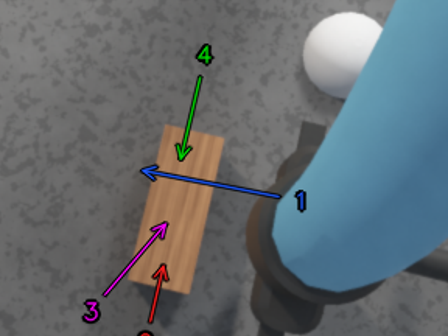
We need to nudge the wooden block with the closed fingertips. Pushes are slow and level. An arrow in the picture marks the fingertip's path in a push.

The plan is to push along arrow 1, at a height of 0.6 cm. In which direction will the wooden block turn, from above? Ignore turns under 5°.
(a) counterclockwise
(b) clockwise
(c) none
a

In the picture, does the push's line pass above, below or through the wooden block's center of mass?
Above it

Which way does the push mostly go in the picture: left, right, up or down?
left

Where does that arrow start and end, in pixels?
From (279, 196) to (142, 170)
